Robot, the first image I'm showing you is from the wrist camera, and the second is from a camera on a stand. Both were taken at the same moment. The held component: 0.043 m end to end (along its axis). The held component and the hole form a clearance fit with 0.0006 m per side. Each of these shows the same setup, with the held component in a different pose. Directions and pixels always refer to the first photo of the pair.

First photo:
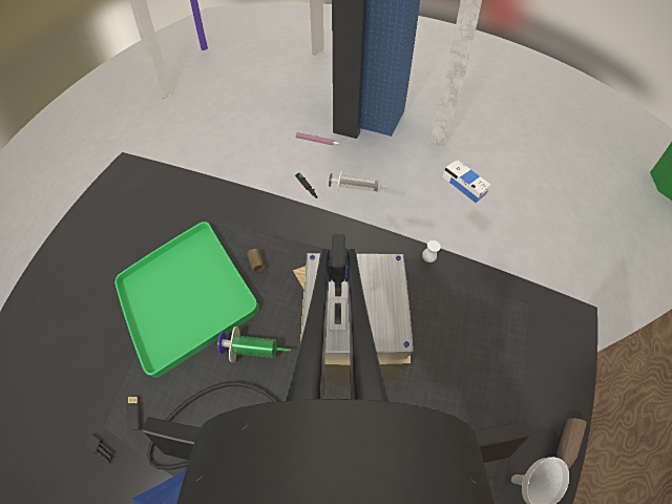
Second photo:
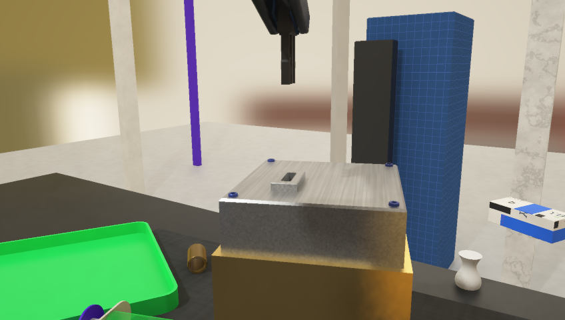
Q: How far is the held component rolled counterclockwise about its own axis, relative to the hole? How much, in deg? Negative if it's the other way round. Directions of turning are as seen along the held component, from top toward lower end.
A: 0
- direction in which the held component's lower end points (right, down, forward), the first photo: [0.00, 0.54, 0.84]

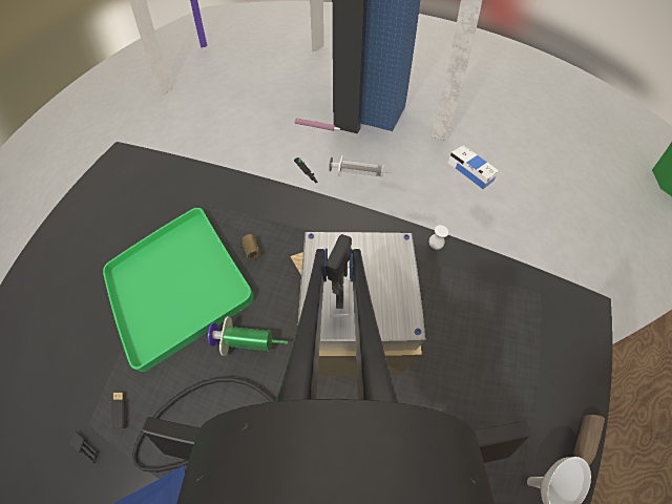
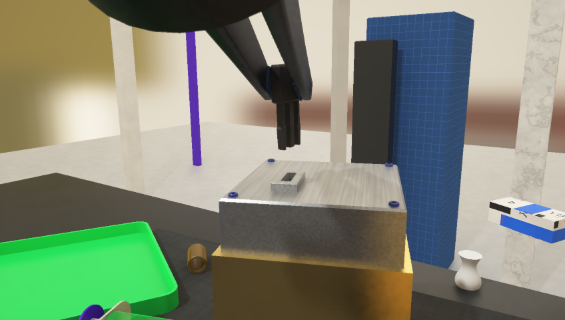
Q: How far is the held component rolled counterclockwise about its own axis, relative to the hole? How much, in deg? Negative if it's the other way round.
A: -22
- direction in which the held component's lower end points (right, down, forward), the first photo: [0.02, 0.51, 0.86]

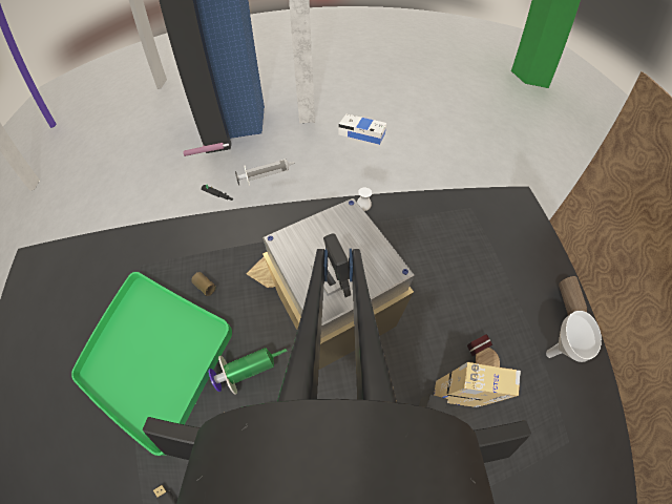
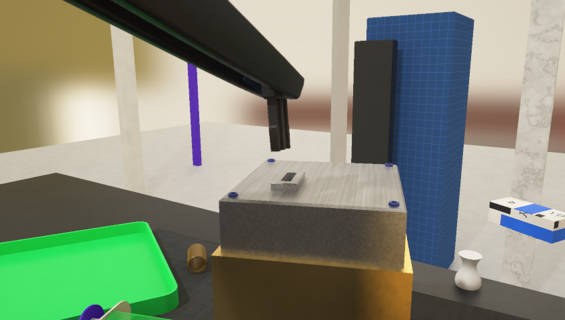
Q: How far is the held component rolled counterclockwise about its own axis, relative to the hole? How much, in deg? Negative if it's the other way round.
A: -8
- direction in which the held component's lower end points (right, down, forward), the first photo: [0.13, 0.57, 0.81]

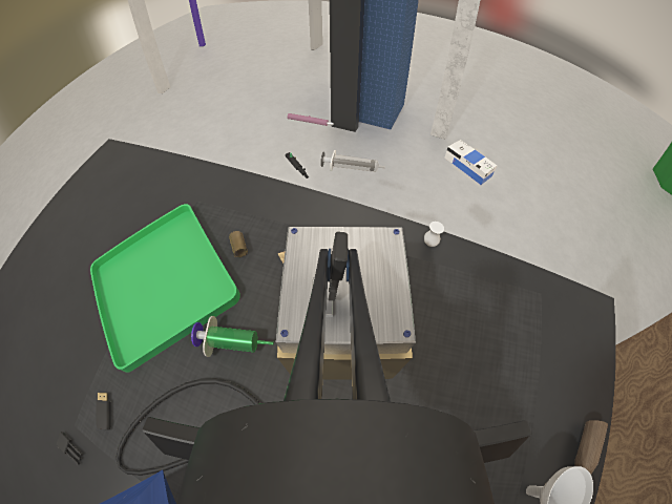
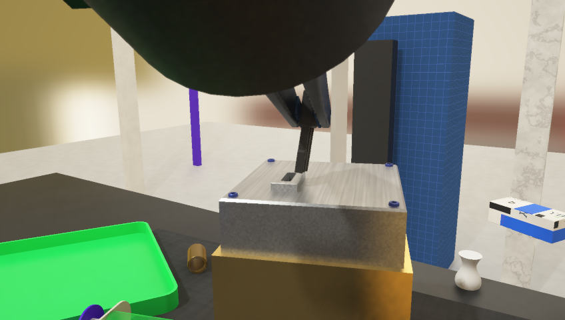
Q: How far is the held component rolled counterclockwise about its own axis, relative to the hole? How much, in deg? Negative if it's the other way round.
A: -2
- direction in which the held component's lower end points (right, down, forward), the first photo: [-0.13, 0.66, 0.74]

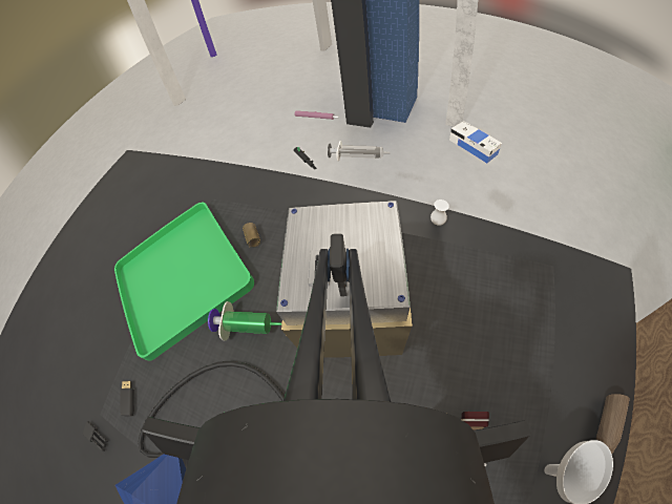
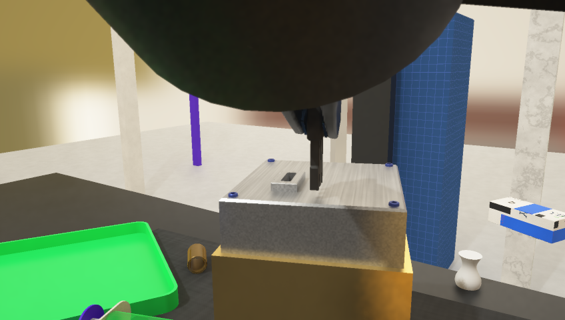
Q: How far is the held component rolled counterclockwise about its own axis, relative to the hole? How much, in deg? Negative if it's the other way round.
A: 0
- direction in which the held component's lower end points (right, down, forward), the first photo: [0.11, 0.54, 0.83]

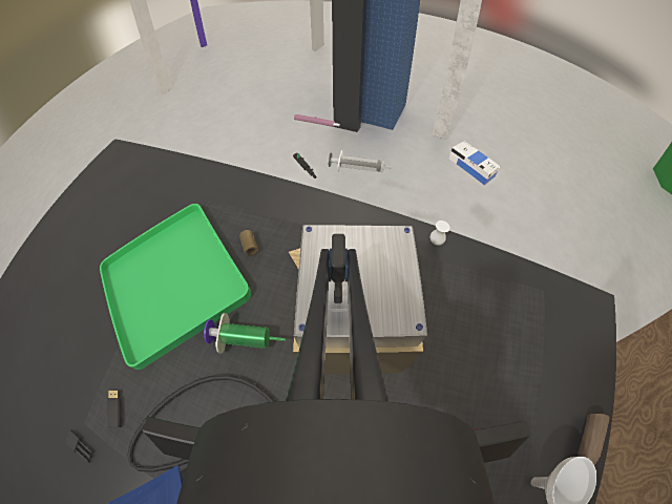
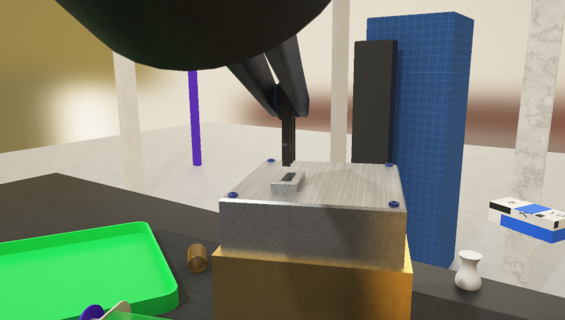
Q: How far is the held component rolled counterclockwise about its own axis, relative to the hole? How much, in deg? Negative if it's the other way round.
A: 0
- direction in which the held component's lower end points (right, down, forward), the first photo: [0.00, 0.54, 0.84]
